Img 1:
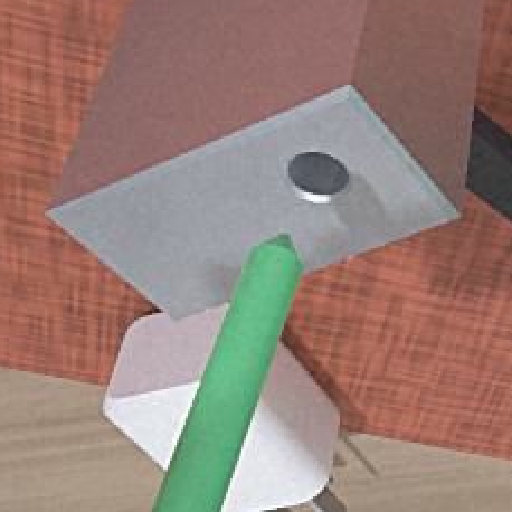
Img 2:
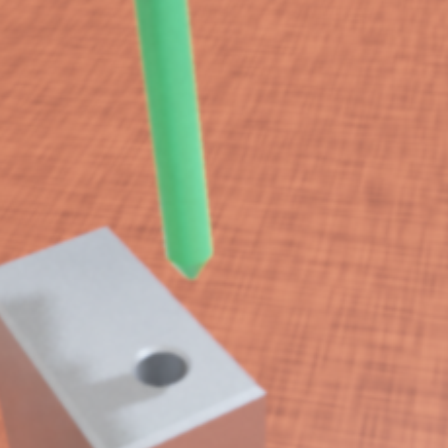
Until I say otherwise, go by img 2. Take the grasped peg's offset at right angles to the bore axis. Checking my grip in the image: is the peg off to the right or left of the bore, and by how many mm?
Right, 5 mm

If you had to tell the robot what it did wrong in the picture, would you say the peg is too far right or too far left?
I'd say it's too far right.

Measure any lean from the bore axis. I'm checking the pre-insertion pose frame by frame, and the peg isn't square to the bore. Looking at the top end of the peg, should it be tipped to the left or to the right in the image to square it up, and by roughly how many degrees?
To the right, about 2.7°

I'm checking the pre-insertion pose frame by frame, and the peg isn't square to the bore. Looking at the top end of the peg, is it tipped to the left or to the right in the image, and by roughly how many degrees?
To the left, about 2.7°

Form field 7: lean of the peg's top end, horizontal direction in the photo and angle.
Left, 2.7°

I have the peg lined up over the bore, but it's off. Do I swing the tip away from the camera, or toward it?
Away from the camera.
